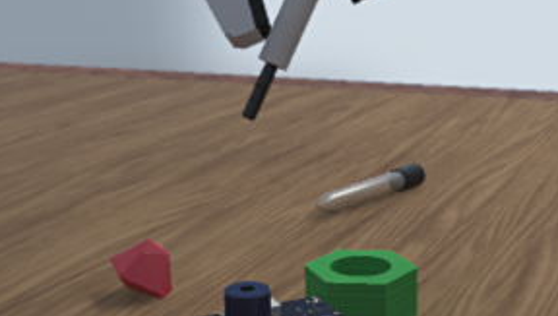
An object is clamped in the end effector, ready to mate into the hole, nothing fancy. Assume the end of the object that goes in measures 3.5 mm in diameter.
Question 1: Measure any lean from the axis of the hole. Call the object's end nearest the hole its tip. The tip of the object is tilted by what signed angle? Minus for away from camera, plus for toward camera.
+12.2°
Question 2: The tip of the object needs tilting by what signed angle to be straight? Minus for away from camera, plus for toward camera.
-12.2°
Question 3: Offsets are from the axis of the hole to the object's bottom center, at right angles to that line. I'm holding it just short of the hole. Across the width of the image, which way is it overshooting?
To the right.
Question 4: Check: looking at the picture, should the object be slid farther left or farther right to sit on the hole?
Farther left
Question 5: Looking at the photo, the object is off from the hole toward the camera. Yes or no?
No
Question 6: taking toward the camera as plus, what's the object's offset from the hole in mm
-2.5 mm
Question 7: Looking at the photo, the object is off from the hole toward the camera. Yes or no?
No
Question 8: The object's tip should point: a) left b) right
b
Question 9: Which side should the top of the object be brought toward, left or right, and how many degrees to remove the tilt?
Left, 27.1°
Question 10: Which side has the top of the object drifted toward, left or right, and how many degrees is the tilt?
Right, 27.1°
